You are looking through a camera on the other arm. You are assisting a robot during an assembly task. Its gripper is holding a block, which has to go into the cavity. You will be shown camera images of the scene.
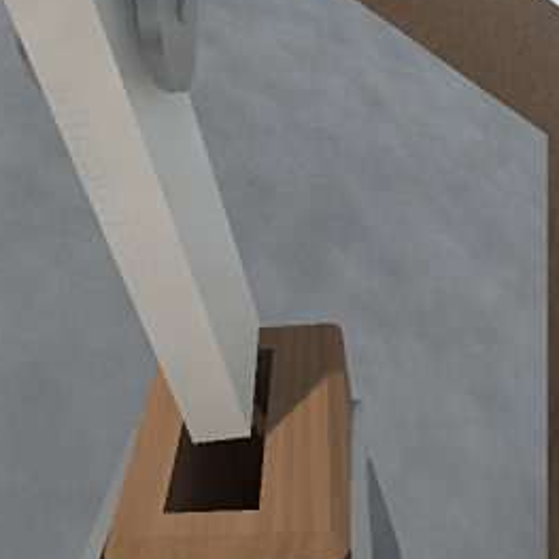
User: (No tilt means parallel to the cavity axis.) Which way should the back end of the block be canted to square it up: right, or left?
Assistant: It should be canted right.
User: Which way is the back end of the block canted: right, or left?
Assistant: It's canted left.
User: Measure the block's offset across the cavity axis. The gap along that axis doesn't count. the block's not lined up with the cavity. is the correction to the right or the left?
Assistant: to the left
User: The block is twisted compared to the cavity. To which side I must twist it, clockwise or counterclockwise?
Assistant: Clockwise
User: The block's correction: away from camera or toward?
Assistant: Toward the camera.
